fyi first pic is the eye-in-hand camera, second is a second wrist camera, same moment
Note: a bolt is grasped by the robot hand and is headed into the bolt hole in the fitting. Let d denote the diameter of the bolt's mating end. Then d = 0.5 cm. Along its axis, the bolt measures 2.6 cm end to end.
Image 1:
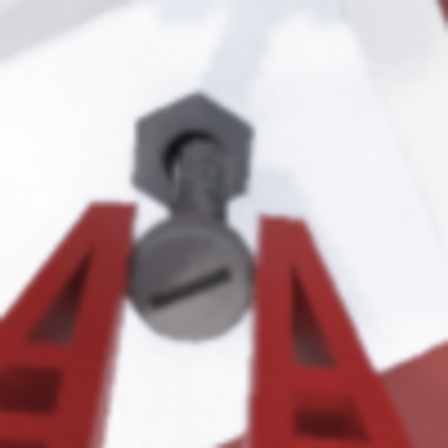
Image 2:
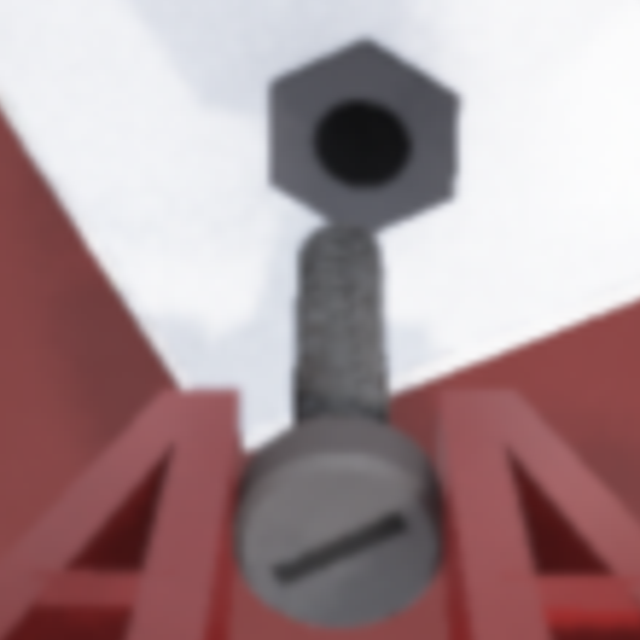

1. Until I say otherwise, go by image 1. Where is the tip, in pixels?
(204, 165)

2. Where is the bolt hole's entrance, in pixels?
(193, 158)

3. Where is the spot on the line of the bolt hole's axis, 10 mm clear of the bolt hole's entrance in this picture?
(204, 198)

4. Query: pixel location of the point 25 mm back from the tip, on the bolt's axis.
(191, 281)

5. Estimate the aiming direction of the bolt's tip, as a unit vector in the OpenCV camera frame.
[-0.02, -0.39, 0.92]

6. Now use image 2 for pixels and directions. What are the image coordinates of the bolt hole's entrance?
(362, 144)

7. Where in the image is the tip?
(341, 258)

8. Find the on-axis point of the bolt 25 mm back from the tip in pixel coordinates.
(339, 529)

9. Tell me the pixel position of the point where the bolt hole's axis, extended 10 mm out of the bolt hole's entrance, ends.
(336, 225)

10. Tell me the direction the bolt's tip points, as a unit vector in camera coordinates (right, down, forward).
[0.00, -0.44, 0.90]

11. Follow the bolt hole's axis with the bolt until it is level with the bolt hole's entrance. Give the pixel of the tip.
(363, 185)

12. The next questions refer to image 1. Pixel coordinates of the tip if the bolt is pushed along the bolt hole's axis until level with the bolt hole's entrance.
(194, 132)

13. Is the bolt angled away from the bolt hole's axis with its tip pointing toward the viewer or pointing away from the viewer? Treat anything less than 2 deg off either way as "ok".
Away

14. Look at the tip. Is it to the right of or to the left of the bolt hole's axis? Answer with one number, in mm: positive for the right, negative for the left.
1

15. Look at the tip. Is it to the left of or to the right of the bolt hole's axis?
Right

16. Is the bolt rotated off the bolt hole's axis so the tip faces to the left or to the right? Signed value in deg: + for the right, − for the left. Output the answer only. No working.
7.9

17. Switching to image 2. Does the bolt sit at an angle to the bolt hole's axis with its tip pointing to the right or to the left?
Left

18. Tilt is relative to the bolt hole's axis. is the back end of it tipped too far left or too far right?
right
